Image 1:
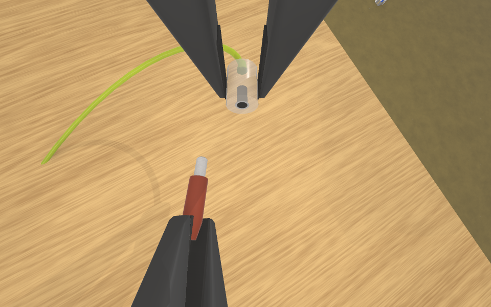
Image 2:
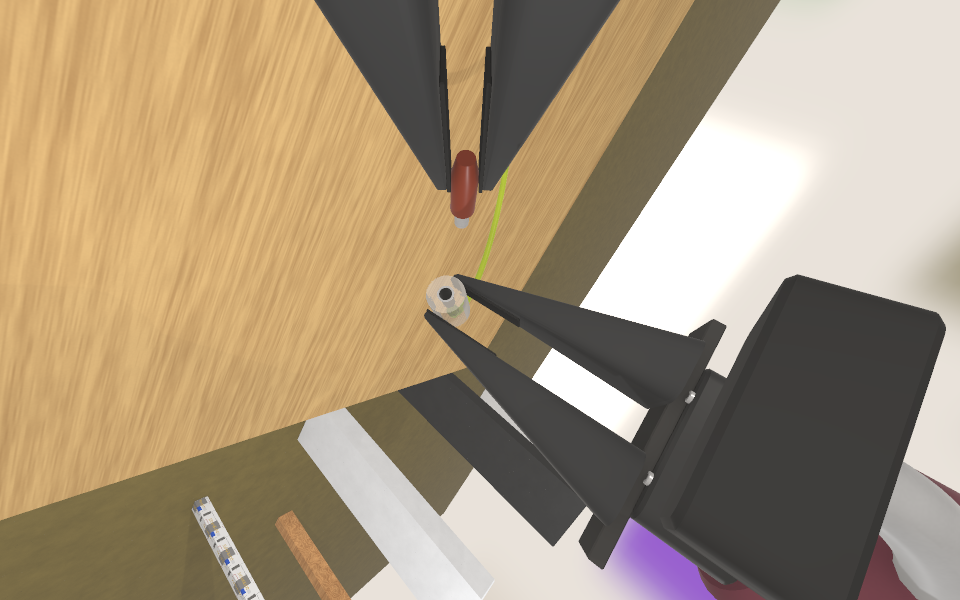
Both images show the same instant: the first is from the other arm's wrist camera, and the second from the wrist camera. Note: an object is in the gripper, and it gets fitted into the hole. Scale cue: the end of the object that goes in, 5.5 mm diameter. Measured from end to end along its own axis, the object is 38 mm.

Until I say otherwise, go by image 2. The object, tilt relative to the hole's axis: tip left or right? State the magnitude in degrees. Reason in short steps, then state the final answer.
Tip at (461, 223)
30 mm back along its center line: (464, 174)
If it were straight, that would be at (450, 171)
The difference has a component of 12.5 px right
At about 3.26 px/mm, that's 12.5 / 3.26 = 3.8 mm
Its tail end leans asin(3.8 / 30) = 7° that way, so its tip points left
Answer: left, 7°
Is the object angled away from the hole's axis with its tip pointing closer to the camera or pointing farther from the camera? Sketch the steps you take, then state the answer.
Tip at (461, 223)
30 mm back along its center line: (464, 174)
If it were straight, that would be at (450, 171)
The difference has a component of 6.7 px closer to the camera
At about 2.67 px/mm, that's 6.7 / 2.67 = 2.5 mm
Its tail end leans asin(2.5 / 30) = 5° that way, so its tip points farther from the camera
Answer: farther
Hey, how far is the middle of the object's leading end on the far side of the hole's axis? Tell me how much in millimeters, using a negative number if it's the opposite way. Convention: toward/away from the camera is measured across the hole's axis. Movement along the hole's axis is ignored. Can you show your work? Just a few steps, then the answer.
Image 2: tip at (461, 223), hole at (445, 293)
Image 1: tip at (202, 158), hole at (242, 105)
Let g be the gap along the axis, d the offset away from image 2's camera, and s the offset to the right in image 2
s ≈ 14.8 mm
In image 2 it looks 22.6 mm out along the axis: 0.38 g + 0.92 d - 0.11 s = 22.6
In image 1 it looks 26.0 mm out along the axis: 0.83 g + 0.44 d - 0.35 s = 26.0
Solving: g = 30.2 mm, d = 13.9 mm
Answer: 13.9
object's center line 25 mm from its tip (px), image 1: (194, 208)
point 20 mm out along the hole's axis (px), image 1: (242, 138)
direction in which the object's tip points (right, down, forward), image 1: [0.05, -0.88, 0.47]
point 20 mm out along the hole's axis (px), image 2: (438, 276)
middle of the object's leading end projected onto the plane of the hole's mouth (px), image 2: (468, 258)
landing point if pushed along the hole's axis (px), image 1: (206, 106)
